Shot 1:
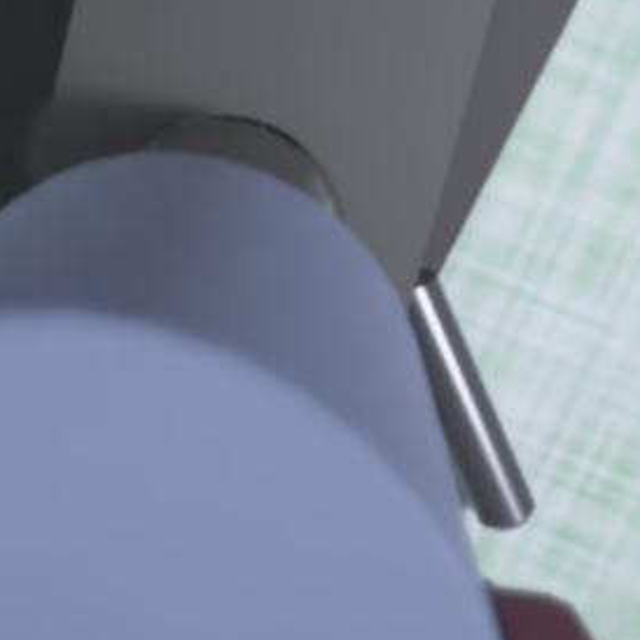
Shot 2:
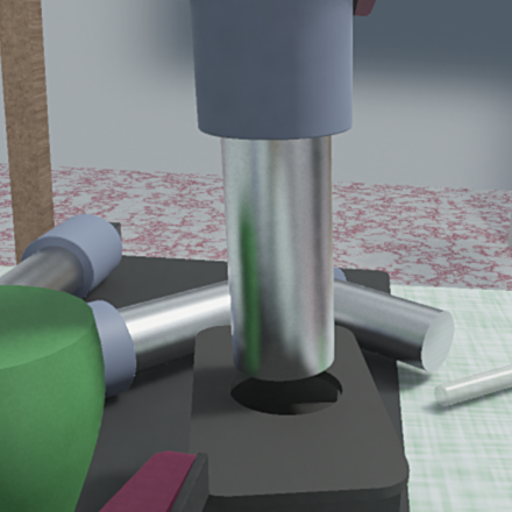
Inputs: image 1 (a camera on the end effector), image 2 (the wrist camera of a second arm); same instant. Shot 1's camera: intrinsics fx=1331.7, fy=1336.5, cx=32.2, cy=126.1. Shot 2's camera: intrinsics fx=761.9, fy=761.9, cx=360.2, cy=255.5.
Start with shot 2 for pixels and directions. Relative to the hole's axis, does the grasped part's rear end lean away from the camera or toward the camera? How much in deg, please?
Toward, 1°
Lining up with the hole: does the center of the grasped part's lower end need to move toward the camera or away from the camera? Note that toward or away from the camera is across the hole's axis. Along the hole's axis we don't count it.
Toward
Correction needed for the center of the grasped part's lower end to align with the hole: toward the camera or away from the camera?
Toward
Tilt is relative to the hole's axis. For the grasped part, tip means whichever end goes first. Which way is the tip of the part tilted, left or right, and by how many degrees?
Right, 3 degrees
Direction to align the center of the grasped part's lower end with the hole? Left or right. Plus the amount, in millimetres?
Right, 1.0 mm
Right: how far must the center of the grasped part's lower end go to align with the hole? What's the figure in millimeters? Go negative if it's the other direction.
1.0
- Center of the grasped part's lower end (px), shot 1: [220, 231]
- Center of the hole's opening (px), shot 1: [221, 235]
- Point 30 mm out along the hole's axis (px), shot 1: [222, 288]
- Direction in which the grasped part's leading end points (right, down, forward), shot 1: [0.20, -0.12, 0.97]
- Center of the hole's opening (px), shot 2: [286, 387]
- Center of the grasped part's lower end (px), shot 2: [284, 357]
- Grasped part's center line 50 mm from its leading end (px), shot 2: [278, 188]
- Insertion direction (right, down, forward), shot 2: [-0.06, 0.95, 0.29]
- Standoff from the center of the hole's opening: 8.7 mm
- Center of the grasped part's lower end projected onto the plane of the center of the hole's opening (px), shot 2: [283, 384]
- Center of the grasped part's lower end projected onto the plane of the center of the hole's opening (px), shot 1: [220, 218]
